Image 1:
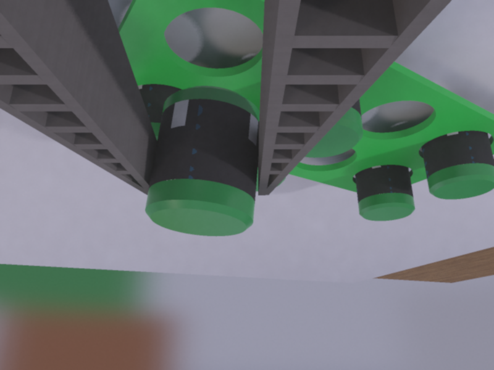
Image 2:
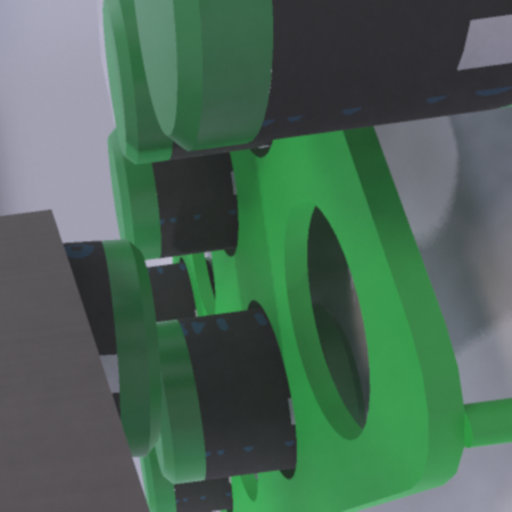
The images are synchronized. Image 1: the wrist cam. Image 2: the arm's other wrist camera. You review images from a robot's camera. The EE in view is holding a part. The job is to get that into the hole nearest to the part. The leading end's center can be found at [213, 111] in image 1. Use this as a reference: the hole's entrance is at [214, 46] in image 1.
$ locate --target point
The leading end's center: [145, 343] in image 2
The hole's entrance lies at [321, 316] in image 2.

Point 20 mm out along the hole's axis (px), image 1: [213, 89]
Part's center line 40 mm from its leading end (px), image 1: [199, 216]
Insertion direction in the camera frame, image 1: [0.00, -0.93, 0.37]
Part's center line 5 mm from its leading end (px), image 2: [116, 345]
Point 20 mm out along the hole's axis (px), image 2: [202, 332]
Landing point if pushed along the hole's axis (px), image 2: [322, 320]
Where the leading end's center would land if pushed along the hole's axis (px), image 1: [215, 45]

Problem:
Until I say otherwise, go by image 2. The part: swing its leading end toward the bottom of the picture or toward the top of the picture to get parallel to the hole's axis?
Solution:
Up

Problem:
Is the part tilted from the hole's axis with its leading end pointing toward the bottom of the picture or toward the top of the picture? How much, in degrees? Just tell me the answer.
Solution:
Down, 4 degrees

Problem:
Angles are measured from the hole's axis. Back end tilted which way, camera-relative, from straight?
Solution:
Toward the camera.

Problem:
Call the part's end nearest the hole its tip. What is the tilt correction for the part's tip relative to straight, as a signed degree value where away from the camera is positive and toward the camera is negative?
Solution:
-3°

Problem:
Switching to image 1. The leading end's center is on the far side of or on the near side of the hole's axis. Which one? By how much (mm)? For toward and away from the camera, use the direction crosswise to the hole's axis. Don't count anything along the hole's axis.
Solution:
Near side, 0.5 mm

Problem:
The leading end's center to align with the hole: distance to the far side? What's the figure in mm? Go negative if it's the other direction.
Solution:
0.5
